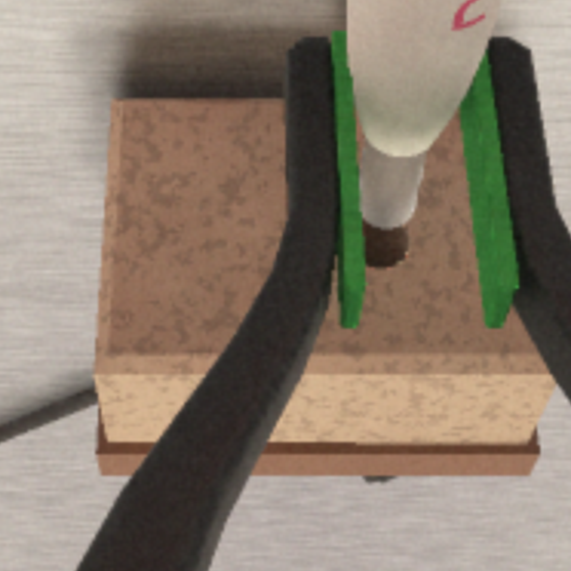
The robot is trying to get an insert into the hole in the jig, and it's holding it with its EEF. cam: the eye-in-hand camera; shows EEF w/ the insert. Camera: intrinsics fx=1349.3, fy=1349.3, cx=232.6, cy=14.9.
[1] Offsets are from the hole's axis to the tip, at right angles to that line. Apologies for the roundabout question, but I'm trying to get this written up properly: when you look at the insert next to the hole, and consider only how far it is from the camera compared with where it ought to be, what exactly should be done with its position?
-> Move it closer to the camera
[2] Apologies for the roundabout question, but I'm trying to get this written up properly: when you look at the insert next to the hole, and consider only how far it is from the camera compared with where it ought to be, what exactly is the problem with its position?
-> It's too far from the camera
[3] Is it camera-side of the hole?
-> No.
